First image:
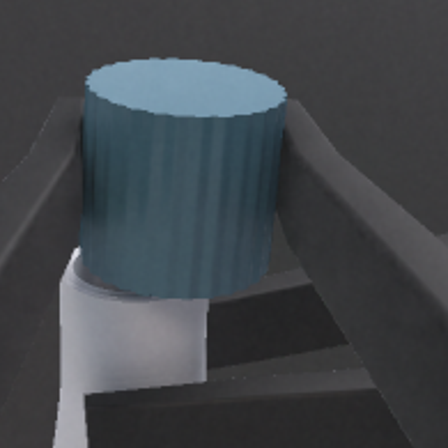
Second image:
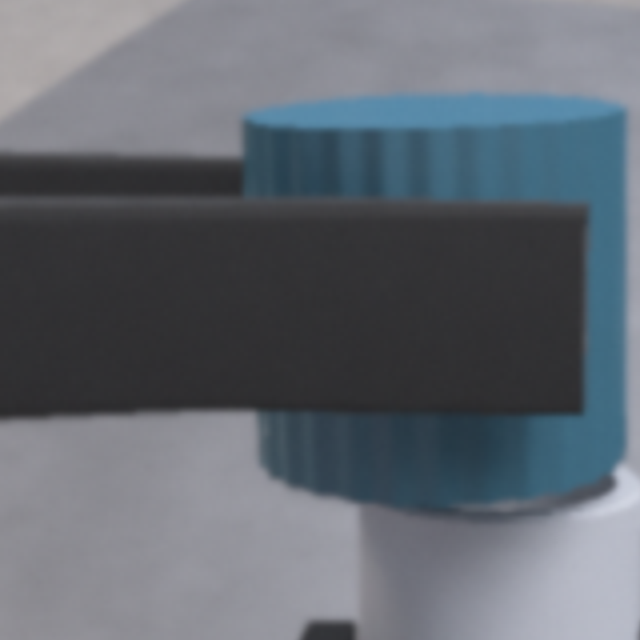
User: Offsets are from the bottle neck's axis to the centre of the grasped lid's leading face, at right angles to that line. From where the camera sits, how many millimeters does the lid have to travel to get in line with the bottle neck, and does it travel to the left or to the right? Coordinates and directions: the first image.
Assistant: 6.5 mm, to the left
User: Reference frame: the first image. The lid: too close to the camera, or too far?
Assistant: Too close
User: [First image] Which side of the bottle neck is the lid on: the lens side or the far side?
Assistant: the lens side
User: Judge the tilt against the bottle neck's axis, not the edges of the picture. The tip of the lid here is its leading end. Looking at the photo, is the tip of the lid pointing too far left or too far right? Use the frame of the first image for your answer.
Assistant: It's pointing too far left.
